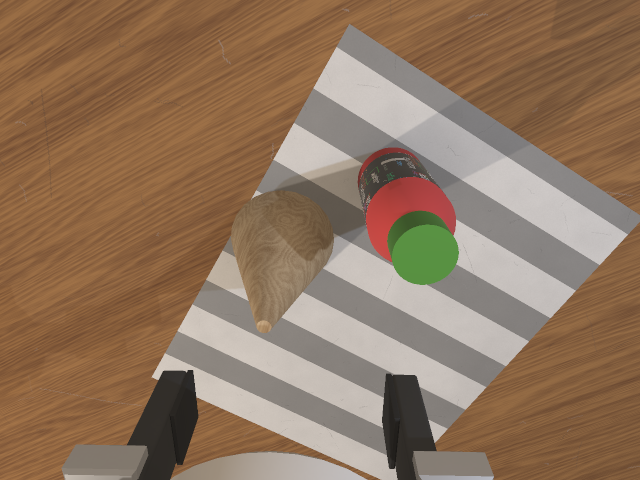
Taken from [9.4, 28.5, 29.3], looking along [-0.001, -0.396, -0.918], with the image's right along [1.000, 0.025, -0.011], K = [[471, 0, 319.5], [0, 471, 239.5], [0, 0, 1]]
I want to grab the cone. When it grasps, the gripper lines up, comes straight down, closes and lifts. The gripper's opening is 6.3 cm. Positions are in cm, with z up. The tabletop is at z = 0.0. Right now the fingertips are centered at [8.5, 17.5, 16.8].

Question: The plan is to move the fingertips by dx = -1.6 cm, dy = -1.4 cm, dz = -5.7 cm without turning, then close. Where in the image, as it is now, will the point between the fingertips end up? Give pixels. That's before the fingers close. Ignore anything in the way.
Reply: [263, 332]

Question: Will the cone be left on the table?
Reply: Yes.

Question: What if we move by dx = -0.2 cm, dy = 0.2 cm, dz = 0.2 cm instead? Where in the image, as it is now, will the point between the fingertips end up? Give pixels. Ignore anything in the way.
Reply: [282, 394]

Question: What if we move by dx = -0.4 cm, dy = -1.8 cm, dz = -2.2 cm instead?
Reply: [284, 391]

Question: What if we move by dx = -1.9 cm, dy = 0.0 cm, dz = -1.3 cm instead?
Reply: [239, 368]

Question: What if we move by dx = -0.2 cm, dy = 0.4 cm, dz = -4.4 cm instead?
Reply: [293, 314]

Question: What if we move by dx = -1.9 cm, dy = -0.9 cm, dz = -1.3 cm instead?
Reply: [241, 389]

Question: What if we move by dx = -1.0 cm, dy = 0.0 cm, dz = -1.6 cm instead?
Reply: [265, 364]

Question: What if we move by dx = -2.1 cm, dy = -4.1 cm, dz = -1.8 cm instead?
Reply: [241, 442]

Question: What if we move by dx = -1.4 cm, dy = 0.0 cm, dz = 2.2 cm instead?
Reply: [237, 445]
